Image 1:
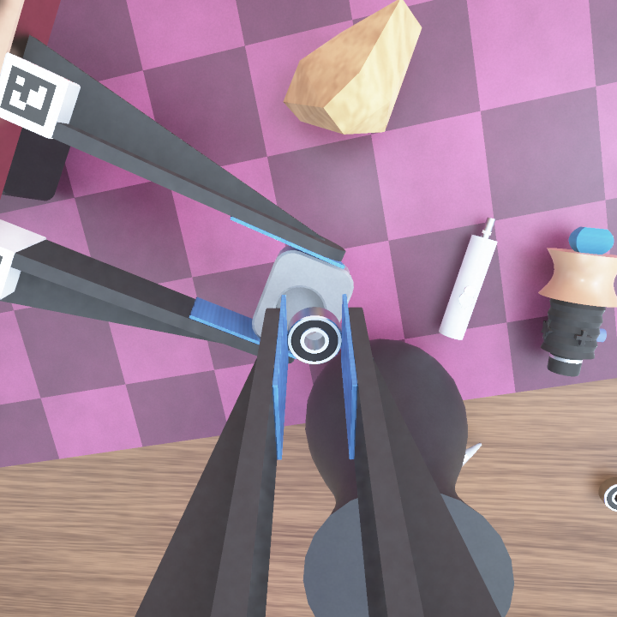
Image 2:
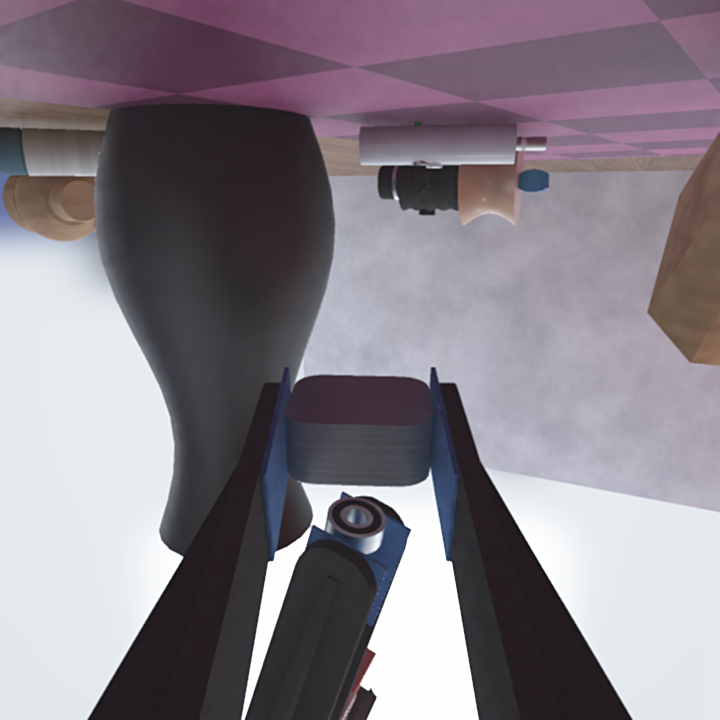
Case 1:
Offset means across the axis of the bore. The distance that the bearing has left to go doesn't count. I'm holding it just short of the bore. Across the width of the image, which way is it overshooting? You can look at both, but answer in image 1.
To the right.
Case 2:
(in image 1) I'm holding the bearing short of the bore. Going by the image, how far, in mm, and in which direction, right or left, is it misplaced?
4.8 mm, right
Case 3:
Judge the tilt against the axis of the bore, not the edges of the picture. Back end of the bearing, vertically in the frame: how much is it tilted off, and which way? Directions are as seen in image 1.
11°, down
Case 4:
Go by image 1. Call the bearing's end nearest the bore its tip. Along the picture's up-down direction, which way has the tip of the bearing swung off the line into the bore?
Upward
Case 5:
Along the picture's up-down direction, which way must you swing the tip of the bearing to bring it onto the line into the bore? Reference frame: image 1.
Downward
